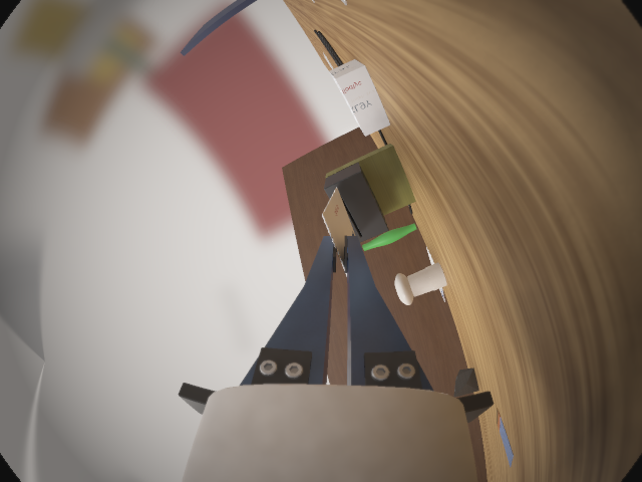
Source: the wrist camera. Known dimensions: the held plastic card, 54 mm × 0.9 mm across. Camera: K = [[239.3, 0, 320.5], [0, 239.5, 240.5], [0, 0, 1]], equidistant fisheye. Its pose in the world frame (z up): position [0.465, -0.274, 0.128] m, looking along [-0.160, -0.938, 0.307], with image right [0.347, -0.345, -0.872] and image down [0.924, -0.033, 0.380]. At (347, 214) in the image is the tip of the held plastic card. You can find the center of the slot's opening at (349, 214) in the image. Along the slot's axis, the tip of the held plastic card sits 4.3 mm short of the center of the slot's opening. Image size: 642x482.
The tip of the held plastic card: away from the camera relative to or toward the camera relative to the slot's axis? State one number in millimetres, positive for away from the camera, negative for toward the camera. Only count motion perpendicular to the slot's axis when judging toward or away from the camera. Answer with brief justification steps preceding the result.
Tip at (347, 214), slot at (349, 214)
Gap along the axis ≈ 4.3 mm
Pushed straight in, it lands at (346, 212)
Its miss has a component of 2.2 px toward the camera
Scale that way ≈ 0.96 px/mm
Offset = 2.2 / 0.96 = 2.3 mm
Answer: -2.3
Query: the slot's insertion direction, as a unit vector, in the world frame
[-0.59, -0.81, 0.00]
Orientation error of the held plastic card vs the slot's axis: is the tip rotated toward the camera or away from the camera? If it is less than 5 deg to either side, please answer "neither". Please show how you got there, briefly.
If it were straight, the held plastic card would be seen about 25° from end-on
It's seen about 17° from end-on
Its back end leans 25 - 17 = 8° toward the camera, so its tip points away from the camera
Answer: away
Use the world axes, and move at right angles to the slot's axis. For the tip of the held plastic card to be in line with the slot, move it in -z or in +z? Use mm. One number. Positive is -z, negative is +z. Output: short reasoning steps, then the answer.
Move right ≈ 2.5 mm, along [0.31, -0.23, -0.92]
Move away from the camera ≈ 2.3 mm, along [0.75, -0.54, 0.39]
z: 2.5 × -0.92 + 2.3 × 0.39 = -1.4 mm
Answer: 1.4
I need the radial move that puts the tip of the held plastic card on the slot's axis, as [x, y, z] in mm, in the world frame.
[2.5, -1.8, -1.4]
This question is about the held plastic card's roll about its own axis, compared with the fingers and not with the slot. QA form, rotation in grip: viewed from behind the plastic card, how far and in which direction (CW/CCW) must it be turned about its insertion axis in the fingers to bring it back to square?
21° CW
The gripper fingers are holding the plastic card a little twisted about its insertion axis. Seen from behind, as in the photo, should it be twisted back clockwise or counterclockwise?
Clockwise
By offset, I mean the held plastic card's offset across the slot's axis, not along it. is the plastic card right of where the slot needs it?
no
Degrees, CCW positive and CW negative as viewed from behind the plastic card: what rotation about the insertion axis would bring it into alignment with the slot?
6°
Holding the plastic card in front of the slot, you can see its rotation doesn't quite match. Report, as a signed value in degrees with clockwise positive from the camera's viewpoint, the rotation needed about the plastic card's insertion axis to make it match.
-6 degrees
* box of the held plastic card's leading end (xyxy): [336, 188, 356, 238]
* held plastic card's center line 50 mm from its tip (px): (343, 233)
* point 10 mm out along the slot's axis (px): (350, 218)
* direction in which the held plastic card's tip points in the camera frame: [0.16, -0.39, 0.91]
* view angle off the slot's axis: 25 deg
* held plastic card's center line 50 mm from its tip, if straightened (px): (348, 242)
